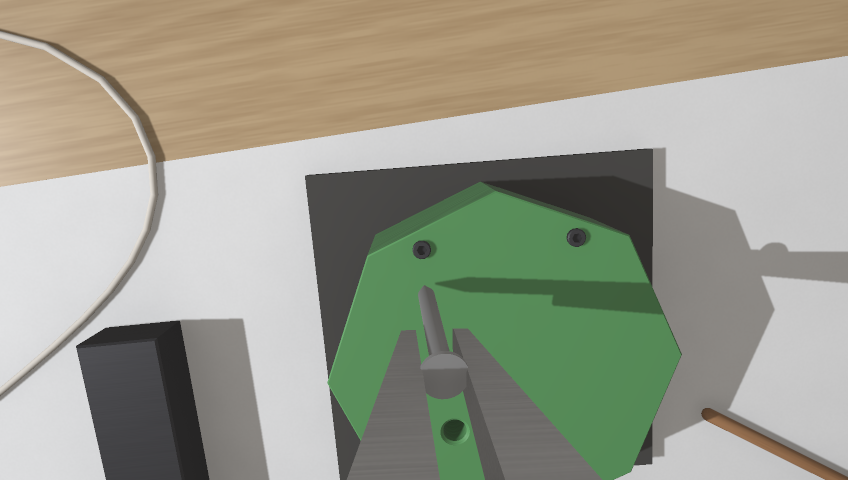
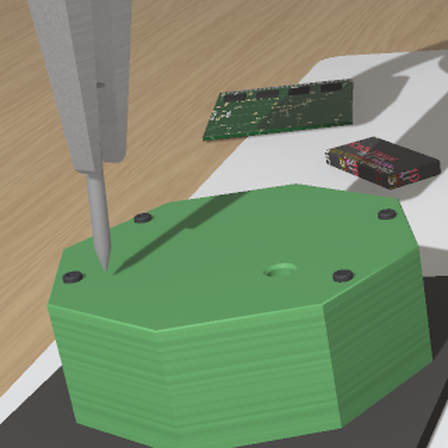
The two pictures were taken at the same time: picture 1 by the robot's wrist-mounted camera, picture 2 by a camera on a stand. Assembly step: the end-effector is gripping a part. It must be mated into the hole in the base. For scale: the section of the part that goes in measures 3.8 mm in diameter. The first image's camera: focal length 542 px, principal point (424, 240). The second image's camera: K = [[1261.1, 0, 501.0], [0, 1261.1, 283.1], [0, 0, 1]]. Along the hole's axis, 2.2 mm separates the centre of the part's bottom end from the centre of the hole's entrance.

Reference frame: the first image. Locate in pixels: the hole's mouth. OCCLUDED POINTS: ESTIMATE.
(455, 431)
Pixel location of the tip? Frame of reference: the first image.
(424, 286)
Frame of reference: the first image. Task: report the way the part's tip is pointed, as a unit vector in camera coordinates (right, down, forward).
[-0.08, -0.27, 0.96]
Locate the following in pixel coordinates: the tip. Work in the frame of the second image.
(105, 270)
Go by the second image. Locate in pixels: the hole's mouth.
(280, 269)
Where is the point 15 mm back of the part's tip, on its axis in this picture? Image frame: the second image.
(98, 207)
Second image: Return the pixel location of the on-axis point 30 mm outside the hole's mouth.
(258, 141)
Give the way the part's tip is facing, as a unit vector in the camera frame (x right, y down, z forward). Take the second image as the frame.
[-0.01, 0.93, 0.37]
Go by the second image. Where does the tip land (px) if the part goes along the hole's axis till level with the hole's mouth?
(107, 279)
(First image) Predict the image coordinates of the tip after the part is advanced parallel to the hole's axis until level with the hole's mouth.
(424, 283)
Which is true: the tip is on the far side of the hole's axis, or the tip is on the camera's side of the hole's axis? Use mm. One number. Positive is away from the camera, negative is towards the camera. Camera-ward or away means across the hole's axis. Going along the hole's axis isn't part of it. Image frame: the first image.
-39.6
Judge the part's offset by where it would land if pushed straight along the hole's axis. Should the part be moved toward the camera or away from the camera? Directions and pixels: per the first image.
away from the camera
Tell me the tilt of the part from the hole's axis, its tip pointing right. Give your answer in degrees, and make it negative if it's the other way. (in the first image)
-3
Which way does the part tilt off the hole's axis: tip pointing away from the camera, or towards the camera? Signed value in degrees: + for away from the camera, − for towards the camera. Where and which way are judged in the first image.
-5
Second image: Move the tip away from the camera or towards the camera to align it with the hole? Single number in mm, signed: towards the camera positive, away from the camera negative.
13.6
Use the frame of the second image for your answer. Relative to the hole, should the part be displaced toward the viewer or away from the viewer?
Toward the viewer
